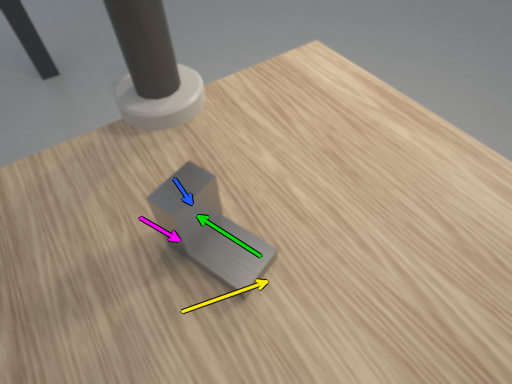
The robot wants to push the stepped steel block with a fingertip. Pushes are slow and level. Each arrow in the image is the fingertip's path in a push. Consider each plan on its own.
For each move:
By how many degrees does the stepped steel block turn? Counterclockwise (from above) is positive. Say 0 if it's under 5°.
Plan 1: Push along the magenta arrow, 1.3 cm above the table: 15
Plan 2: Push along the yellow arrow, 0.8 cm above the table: 18
